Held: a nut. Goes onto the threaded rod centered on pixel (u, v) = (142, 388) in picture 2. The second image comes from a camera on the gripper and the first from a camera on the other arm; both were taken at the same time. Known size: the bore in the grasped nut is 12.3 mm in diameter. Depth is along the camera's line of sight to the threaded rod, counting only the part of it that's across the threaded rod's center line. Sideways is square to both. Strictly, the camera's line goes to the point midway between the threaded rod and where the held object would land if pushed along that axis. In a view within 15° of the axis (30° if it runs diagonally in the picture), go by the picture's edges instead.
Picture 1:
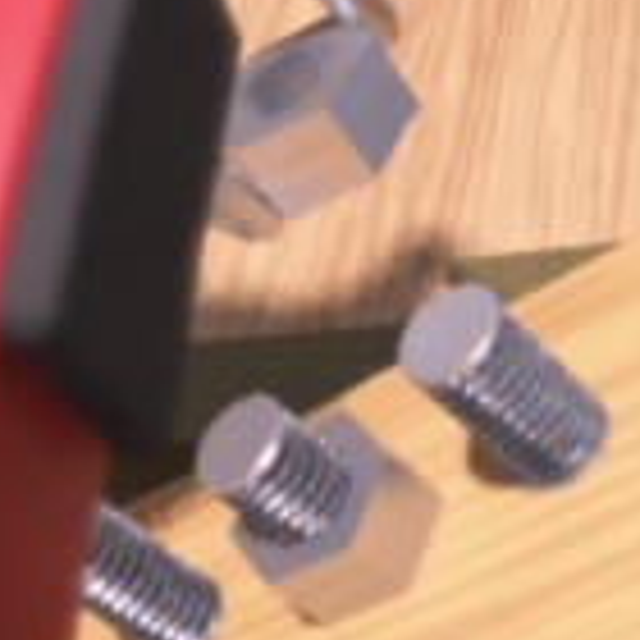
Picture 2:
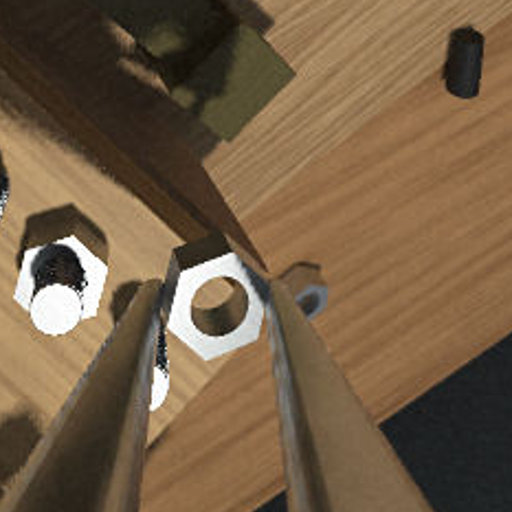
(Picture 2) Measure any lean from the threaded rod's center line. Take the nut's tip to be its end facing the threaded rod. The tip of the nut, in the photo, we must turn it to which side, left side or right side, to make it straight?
right

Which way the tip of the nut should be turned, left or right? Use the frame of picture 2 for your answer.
It should be turned to the right.

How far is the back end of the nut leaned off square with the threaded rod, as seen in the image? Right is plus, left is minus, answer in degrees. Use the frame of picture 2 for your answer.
7°

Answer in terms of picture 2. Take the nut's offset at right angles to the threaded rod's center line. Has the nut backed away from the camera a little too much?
No

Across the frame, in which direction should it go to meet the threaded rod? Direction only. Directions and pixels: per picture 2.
left
